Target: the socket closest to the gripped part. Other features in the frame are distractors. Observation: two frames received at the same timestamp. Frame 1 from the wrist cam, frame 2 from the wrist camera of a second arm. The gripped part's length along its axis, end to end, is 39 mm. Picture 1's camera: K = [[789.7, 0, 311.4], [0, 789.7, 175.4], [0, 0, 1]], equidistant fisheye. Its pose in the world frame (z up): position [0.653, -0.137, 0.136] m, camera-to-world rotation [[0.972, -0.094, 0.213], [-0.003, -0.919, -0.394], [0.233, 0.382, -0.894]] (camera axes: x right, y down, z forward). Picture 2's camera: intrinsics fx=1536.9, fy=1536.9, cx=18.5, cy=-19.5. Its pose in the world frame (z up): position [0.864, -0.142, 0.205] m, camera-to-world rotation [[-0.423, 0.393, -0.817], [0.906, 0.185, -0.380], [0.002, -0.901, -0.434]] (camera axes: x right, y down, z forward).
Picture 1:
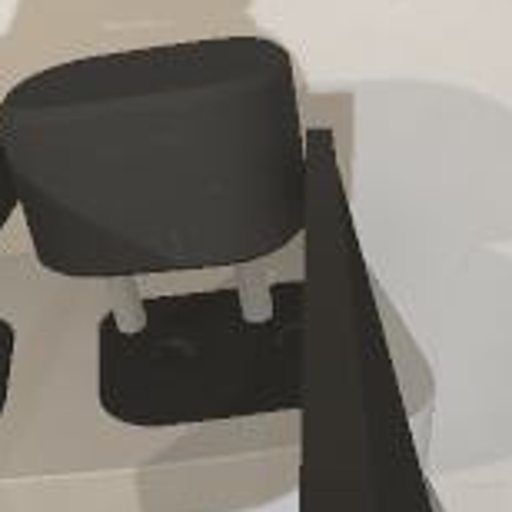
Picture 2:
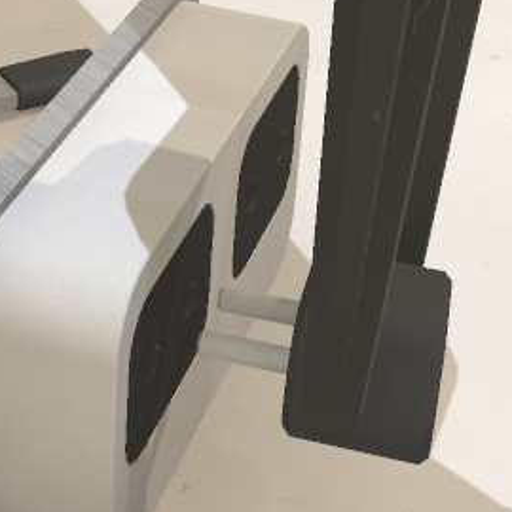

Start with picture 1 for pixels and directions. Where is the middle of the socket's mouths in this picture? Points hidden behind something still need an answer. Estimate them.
(236, 343)
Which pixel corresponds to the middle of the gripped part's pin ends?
(195, 322)
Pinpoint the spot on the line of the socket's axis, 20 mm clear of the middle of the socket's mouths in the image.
(229, 225)
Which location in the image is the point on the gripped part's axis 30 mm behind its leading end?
(151, 132)
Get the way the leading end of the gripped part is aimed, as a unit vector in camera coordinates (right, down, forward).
[0.12, 0.90, 0.41]
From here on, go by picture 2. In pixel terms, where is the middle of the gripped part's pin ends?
(209, 319)
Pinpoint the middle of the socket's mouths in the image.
(172, 330)
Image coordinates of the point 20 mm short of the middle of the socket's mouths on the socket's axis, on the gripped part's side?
(287, 363)
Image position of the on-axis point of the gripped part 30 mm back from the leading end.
(387, 355)
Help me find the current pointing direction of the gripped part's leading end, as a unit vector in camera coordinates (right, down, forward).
[-0.95, -0.14, 0.28]
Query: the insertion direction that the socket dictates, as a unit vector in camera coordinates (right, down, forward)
[-0.91, -0.18, 0.38]
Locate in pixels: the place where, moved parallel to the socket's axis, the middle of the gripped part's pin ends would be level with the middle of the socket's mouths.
(183, 312)
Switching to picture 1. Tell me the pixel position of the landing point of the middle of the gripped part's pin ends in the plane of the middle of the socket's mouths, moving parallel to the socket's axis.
(197, 347)
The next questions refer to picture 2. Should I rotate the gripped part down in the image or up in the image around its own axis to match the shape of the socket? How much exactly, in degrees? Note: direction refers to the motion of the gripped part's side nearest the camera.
down, 13°
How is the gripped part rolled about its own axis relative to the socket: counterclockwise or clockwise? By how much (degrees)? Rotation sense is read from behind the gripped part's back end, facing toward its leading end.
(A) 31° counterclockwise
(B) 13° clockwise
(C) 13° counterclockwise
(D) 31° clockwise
B
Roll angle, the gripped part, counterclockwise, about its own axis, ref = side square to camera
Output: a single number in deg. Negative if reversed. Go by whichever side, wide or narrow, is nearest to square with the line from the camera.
25
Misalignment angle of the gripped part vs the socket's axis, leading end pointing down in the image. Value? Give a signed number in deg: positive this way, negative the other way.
4
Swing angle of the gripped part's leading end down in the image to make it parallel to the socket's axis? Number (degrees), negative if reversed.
-4
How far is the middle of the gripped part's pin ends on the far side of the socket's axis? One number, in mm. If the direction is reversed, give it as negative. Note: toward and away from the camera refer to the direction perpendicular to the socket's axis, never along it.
5
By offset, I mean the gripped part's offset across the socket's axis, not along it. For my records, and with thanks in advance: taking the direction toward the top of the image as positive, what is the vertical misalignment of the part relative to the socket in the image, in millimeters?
+3 mm
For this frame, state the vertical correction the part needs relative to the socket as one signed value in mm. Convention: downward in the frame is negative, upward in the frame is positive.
-3 mm
